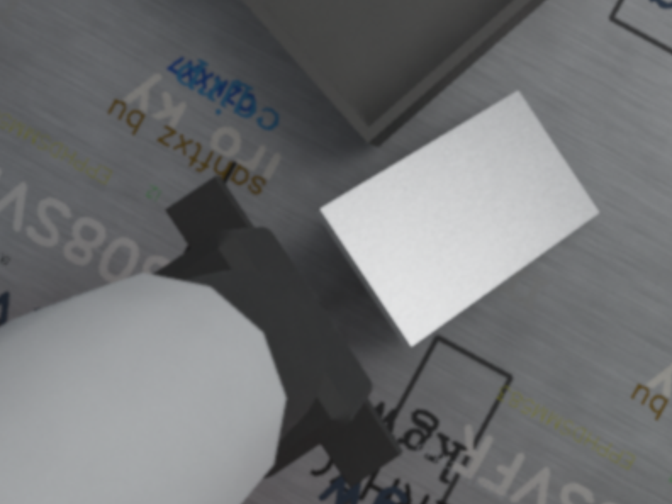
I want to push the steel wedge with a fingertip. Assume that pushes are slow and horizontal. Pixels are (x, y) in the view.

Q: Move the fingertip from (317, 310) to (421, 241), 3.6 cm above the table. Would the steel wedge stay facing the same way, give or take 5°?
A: Yes
